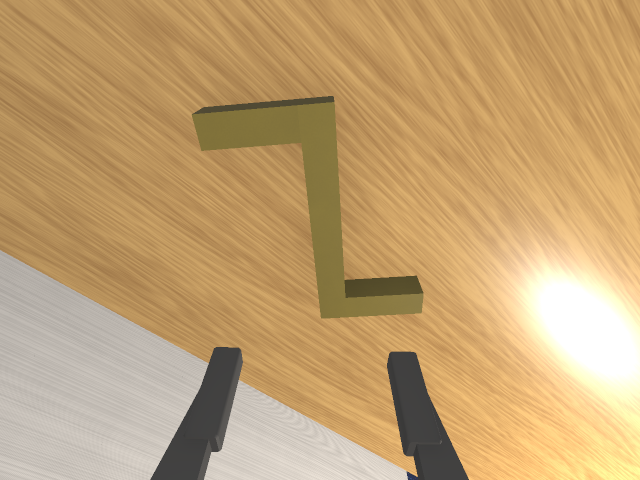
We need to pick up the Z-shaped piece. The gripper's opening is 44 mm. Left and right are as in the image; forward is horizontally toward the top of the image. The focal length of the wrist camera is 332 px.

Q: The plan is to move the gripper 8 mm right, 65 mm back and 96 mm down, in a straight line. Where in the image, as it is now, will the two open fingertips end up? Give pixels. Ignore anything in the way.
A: (297, 300) and (364, 302)

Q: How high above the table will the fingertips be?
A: 35 mm

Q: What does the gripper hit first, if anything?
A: Nothing

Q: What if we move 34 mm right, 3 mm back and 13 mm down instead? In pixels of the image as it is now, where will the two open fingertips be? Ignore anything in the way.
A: (350, 330) and (479, 333)

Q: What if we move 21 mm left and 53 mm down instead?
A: (220, 255) and (320, 257)

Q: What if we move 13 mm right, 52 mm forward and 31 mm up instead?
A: (245, 289) and (557, 297)

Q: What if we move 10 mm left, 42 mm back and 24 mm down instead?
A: (243, 373) and (345, 376)

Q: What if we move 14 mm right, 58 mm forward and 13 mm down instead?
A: (282, 151) and (463, 156)

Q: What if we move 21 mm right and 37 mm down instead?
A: (314, 280) and (424, 283)

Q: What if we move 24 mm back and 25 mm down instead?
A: (262, 345) and (371, 347)

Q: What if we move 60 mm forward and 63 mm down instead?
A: (258, 107) and (376, 110)
